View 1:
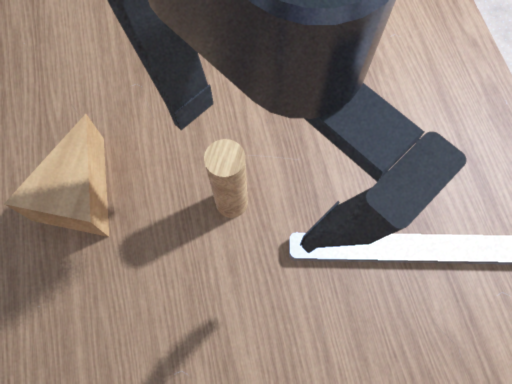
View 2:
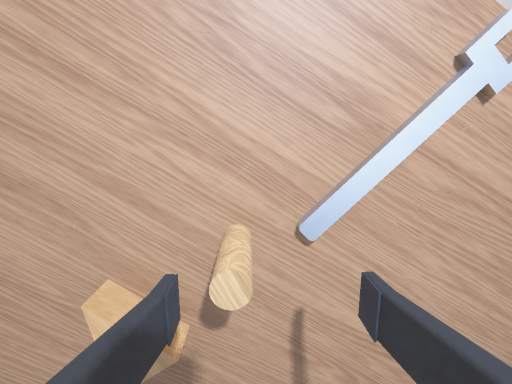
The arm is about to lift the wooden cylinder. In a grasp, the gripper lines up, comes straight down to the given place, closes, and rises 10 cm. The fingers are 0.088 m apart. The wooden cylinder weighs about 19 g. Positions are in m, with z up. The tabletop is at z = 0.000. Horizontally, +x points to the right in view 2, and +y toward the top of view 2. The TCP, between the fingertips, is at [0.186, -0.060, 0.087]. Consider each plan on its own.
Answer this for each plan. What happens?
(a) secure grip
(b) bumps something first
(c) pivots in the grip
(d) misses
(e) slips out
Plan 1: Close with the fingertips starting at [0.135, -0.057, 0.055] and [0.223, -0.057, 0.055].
a
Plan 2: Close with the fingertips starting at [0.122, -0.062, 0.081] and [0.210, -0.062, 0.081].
d
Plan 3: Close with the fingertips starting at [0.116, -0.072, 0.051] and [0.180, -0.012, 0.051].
d
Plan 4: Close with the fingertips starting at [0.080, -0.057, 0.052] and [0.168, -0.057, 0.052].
b
